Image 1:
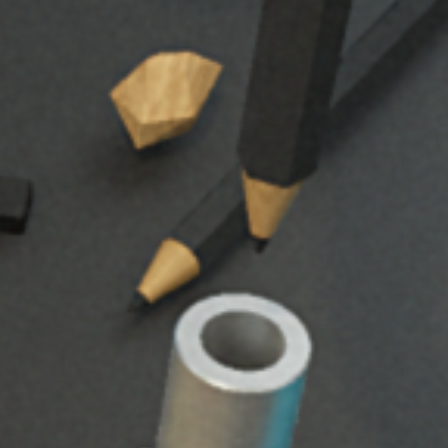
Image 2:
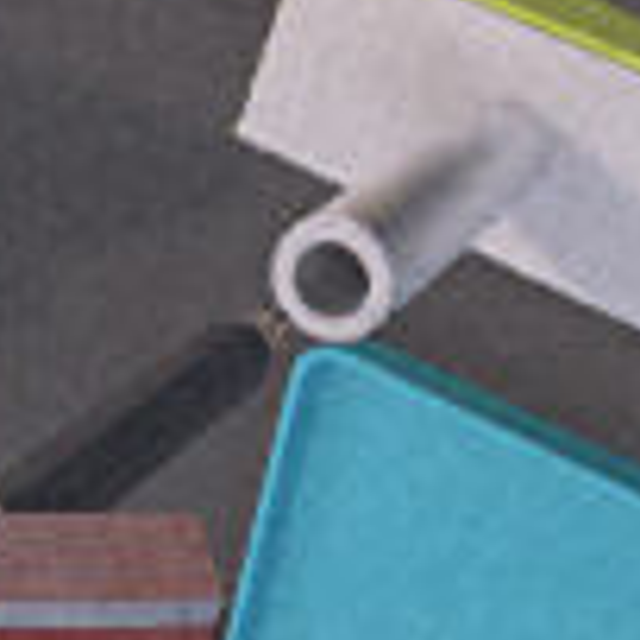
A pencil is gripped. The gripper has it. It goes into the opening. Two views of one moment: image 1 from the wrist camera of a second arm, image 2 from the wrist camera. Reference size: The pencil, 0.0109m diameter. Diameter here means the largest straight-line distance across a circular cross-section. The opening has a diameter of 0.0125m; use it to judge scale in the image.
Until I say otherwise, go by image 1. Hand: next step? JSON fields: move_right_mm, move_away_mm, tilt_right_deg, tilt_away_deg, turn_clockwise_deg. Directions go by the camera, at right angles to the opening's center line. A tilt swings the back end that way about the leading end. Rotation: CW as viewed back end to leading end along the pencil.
{"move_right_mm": 0.3, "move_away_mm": -0.1, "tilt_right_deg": 0, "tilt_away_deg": 0, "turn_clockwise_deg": 0}
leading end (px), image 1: [258, 251]
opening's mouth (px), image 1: [243, 340]
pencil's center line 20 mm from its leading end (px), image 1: [280, 137]
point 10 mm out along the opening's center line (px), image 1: [253, 289]
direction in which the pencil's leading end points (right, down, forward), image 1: [-0.09, 0.61, 0.79]
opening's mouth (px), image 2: [330, 280]
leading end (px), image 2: [285, 314]
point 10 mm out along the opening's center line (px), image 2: [304, 301]
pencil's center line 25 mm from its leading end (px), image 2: [208, 375]
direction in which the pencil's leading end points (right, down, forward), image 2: [0.57, -0.41, 0.72]
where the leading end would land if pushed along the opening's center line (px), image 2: [331, 279]
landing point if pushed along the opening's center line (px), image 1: [241, 339]
